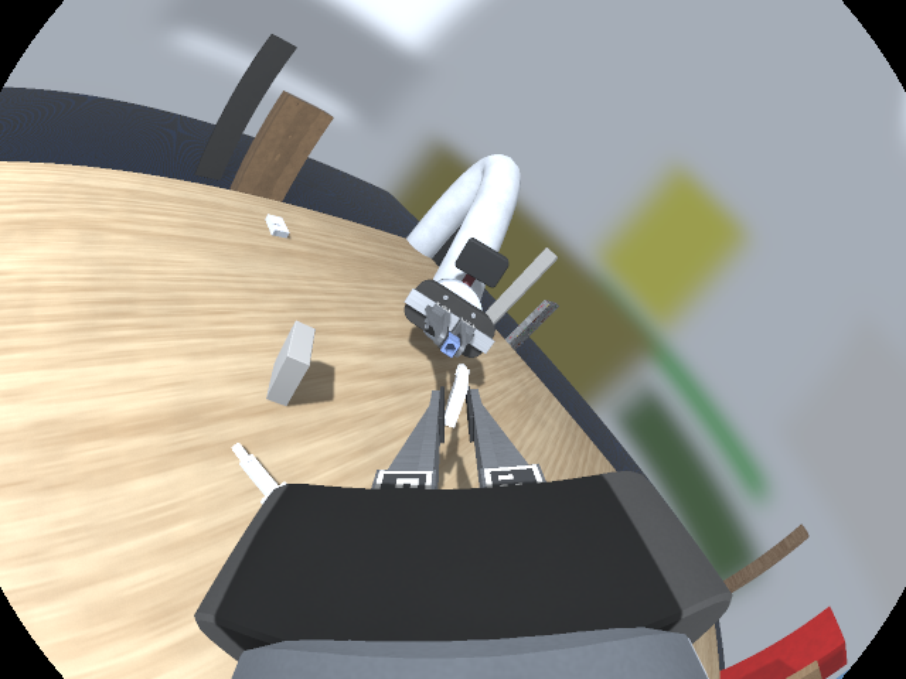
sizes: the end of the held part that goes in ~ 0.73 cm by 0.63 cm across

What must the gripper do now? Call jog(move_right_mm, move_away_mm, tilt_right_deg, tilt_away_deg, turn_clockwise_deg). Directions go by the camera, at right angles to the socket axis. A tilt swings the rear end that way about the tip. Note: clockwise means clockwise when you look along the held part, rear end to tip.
jog(-7.2, -8.3, 4, 6, 16)
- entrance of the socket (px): (450, 348)
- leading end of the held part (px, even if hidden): (461, 368)
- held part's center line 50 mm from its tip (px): (457, 391)
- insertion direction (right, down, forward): [-0.01, -0.26, 0.97]
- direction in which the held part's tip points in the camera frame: [0.07, -0.16, 0.98]
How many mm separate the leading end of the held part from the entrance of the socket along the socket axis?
Hard to tell at this size: probably 11 to 35 mm. A closer look would settle it.
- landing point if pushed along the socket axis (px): (460, 359)
